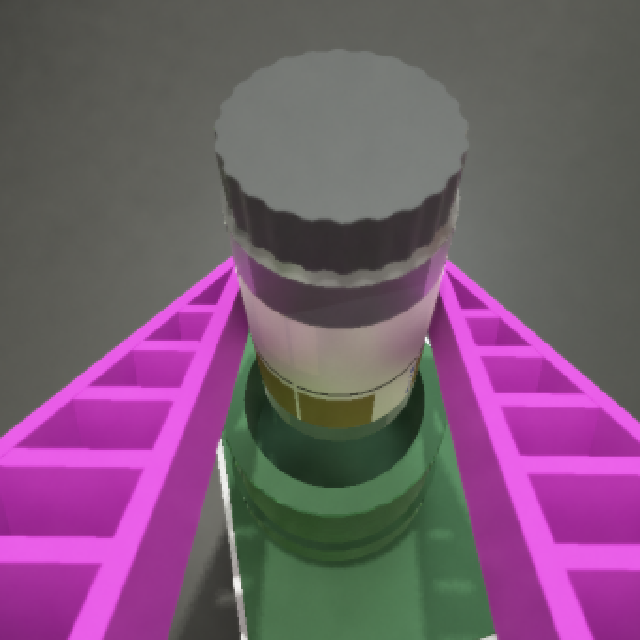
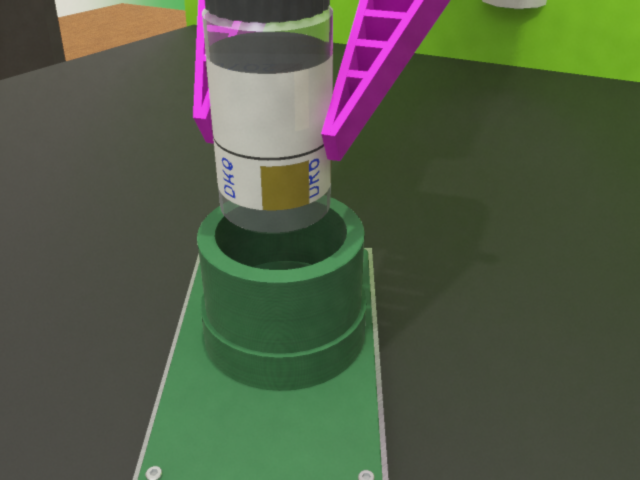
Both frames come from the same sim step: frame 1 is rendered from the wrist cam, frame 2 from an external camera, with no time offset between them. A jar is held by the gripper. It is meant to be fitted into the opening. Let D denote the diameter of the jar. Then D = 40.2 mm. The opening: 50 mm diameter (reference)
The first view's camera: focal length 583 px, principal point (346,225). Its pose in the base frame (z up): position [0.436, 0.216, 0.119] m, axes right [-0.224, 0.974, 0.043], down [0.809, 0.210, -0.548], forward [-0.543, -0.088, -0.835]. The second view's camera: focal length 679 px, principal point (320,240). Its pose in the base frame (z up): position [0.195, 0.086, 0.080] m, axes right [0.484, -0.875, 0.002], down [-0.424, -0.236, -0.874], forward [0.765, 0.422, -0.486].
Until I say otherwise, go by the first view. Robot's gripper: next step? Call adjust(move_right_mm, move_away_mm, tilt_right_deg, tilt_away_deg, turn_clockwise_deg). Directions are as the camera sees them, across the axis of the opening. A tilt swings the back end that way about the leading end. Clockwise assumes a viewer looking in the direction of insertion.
adjust(-0.9, -2.2, 0, 0, 0)
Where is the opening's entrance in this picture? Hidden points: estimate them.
(334,392)
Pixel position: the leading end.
(338,366)
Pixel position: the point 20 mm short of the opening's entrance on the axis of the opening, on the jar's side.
(335,360)
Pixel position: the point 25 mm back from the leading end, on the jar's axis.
(339,320)
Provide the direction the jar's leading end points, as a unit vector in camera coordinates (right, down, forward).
[-0.02, 0.62, 0.78]
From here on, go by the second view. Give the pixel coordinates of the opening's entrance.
(281,230)
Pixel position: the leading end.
(275,206)
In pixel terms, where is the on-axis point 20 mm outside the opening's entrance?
(279,184)
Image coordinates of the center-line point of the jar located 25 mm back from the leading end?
(273,144)
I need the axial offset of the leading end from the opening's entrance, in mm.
12
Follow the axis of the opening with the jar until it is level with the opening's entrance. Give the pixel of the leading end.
(276,233)
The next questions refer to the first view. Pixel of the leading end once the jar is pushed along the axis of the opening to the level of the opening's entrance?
(338,384)
